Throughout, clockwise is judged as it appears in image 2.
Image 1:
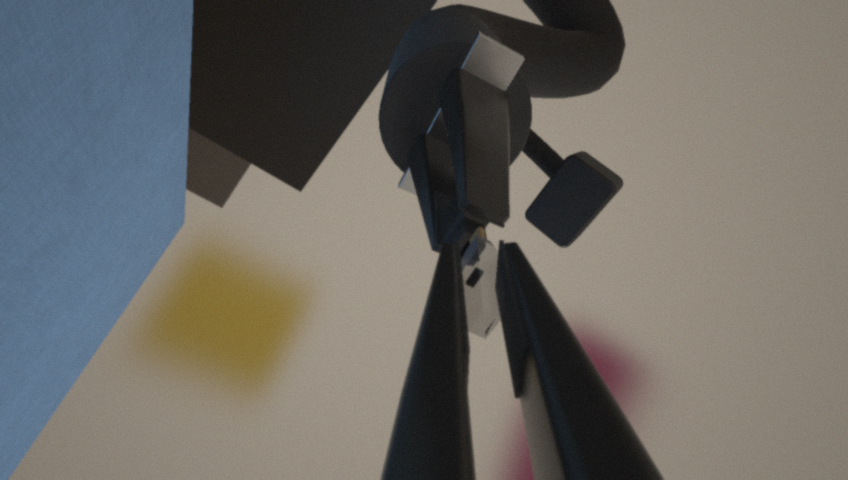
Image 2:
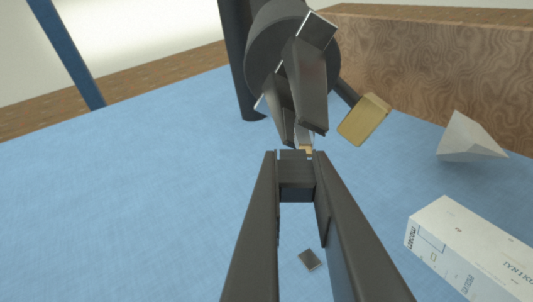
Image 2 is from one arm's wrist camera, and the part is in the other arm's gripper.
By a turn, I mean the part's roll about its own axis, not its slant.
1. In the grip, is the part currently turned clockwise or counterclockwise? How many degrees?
counterclockwise, 29°

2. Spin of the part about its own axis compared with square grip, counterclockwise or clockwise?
counterclockwise

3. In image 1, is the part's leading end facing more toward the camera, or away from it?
away
